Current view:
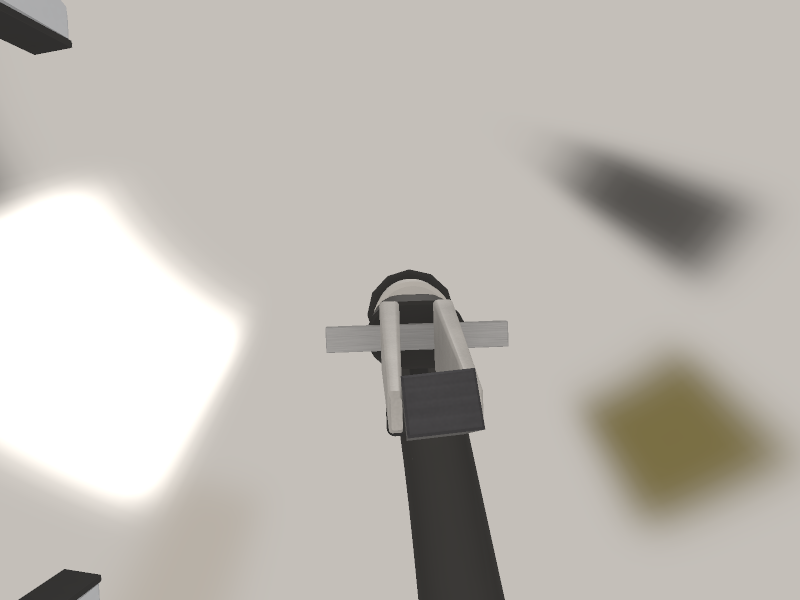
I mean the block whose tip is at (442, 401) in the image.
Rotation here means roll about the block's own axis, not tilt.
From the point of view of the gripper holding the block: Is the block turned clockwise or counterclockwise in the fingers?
clockwise
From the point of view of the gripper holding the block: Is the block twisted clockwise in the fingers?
yes
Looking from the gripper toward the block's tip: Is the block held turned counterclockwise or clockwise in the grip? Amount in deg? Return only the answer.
clockwise, 4 degrees
